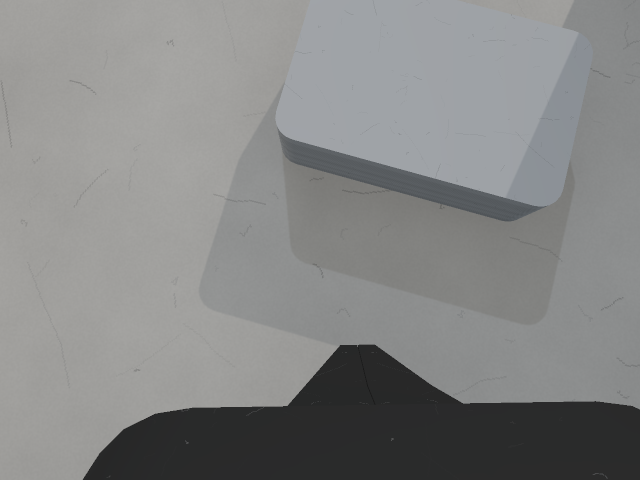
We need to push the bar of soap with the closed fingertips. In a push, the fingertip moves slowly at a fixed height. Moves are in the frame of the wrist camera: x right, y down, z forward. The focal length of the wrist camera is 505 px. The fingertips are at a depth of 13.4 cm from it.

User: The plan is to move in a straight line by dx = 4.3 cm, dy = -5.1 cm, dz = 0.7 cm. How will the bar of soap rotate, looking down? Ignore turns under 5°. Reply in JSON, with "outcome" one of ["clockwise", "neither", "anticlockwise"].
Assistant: {"outcome": "anticlockwise"}

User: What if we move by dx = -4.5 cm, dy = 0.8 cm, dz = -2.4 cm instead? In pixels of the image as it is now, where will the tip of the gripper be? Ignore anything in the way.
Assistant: [158, 427]
